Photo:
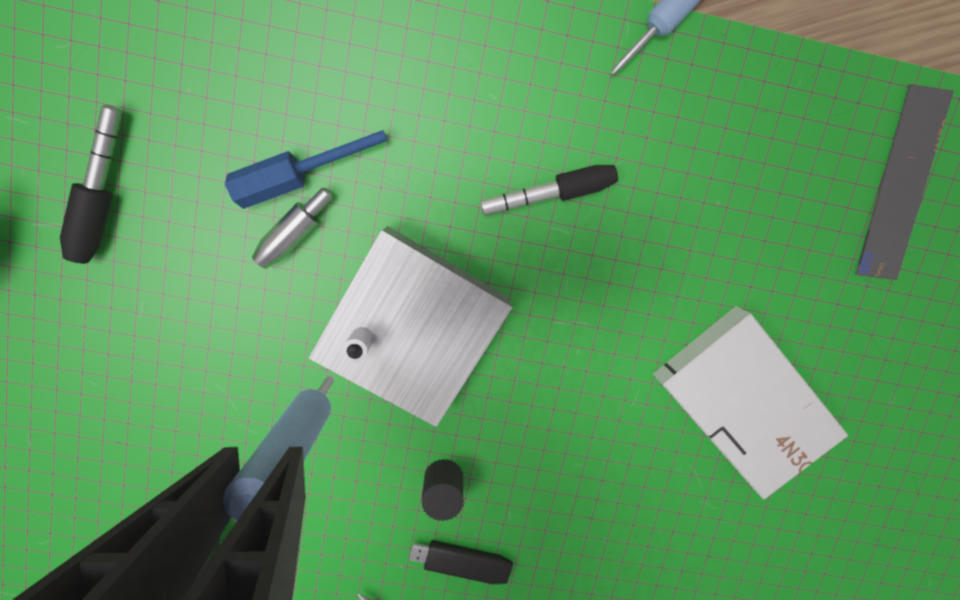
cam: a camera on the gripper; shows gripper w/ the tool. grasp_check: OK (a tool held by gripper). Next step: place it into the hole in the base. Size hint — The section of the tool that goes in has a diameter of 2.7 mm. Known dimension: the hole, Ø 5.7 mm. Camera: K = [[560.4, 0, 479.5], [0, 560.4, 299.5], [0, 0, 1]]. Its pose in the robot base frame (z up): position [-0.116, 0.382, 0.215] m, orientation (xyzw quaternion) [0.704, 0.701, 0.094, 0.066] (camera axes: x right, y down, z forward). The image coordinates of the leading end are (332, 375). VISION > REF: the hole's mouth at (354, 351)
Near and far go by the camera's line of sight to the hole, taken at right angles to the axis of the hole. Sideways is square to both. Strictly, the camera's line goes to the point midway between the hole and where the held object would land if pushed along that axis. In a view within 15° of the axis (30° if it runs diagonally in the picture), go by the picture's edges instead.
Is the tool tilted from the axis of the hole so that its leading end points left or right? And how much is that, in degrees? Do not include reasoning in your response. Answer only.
1 degree right
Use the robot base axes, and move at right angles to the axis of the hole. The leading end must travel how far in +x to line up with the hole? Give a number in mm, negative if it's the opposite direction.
0.2
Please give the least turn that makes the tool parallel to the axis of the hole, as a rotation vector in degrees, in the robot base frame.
[-1, -1, 0]
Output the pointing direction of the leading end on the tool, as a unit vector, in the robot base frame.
[-0.01, 0.02, -1.00]
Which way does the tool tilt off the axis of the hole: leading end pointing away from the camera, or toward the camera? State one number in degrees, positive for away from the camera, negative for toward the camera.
-1
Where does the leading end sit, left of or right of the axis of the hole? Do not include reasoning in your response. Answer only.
Left
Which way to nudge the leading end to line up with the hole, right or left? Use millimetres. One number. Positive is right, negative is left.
2.1
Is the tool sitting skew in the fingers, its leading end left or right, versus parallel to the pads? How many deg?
1 degree right
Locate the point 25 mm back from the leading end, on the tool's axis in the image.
(309, 411)
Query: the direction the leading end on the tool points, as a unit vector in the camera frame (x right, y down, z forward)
[-0.02, -0.24, 0.97]
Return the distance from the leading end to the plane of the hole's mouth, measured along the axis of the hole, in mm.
23.0
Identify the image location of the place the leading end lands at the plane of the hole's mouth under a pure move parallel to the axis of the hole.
(347, 350)
